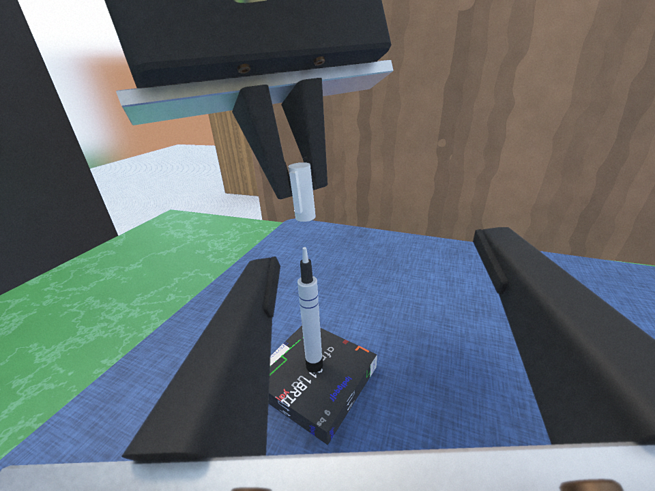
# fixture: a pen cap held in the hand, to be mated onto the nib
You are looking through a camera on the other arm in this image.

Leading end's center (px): (305, 217)
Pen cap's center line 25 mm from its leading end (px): (299, 171)
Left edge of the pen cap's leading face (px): (295, 219)
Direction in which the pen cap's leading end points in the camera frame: [0.08, 0.87, 0.49]
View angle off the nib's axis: 60°
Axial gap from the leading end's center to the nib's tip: 11.4 mm
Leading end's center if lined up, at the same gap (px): (302, 228)
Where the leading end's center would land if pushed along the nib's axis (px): (307, 236)

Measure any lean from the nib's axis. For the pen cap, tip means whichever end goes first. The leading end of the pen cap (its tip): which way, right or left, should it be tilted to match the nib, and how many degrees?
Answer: Left, 2°

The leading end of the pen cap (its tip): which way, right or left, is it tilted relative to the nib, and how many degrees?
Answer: Right, 2°

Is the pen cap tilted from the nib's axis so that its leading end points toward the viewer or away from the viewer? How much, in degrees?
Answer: 0°

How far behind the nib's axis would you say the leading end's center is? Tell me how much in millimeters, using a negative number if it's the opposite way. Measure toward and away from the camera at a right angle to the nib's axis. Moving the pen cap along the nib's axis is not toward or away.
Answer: 12.5
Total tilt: 2°
